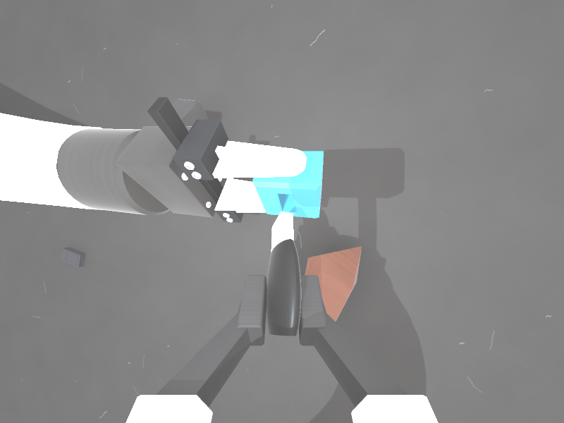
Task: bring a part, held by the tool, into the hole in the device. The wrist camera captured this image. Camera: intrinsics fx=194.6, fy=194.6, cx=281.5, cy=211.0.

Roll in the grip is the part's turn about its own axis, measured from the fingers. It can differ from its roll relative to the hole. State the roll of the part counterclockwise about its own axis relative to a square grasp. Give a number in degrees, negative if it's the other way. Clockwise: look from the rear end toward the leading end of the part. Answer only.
-17

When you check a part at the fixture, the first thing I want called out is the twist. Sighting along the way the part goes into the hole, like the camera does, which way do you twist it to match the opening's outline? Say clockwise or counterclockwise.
counterclockwise

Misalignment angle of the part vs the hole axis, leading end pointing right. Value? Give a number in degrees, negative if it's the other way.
-10

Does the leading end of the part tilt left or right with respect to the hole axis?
Left

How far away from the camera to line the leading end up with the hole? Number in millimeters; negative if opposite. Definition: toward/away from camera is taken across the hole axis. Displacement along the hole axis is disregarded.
8
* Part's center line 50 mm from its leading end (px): [281, 319]
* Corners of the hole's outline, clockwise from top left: [277, 194], [292, 195], [295, 213], [282, 212]
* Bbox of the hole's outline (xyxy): [277, 194, 295, 213]
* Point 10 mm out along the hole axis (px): [284, 218]
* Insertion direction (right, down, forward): [0.17, -0.86, 0.48]
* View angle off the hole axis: 59°
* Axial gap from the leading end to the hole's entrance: 16 mm
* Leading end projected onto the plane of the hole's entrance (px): [286, 197]
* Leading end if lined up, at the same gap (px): [283, 226]
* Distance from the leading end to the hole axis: 8 mm
